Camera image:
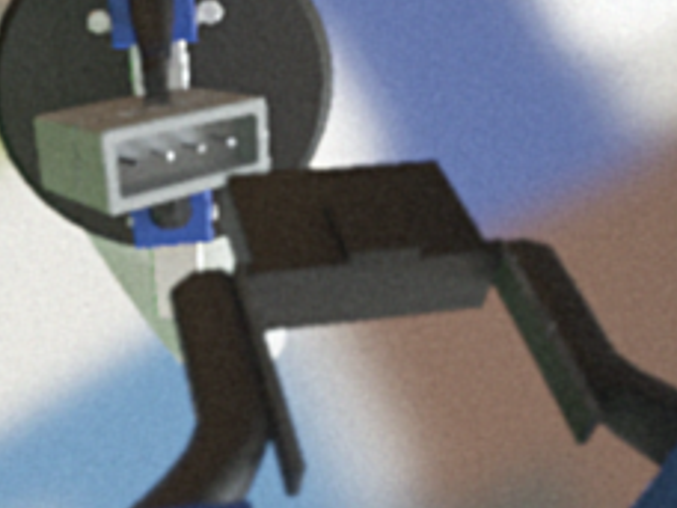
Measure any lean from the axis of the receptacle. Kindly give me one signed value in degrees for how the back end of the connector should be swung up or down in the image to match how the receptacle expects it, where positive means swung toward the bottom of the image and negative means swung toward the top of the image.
-31°
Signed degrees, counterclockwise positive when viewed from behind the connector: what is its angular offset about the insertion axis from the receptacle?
+4
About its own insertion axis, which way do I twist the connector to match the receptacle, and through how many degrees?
Clockwise, through 4 degrees.
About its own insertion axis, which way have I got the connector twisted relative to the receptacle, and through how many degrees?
Counterclockwise, through 4 degrees.
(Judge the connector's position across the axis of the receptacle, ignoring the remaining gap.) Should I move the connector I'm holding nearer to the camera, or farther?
I should move it farther.
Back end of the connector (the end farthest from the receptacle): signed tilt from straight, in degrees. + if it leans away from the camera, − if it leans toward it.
-16°
